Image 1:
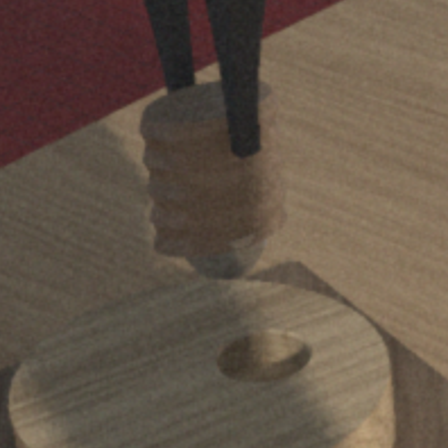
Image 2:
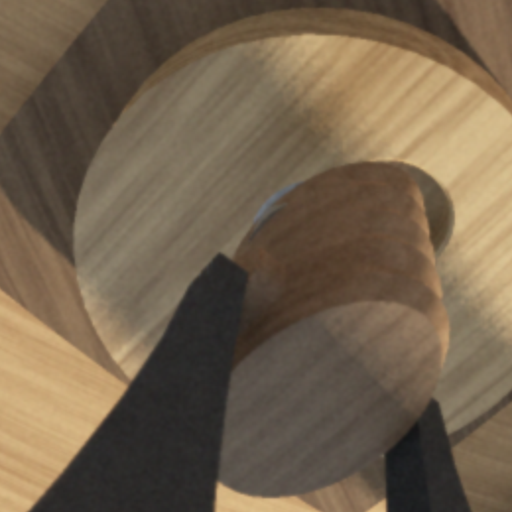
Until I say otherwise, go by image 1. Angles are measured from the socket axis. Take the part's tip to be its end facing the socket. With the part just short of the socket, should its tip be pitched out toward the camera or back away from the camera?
Back away from the camera
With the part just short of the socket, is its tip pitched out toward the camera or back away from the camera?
Out toward the camera
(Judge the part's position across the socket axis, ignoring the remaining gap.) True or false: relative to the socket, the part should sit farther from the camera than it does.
False
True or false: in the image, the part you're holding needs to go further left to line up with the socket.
False
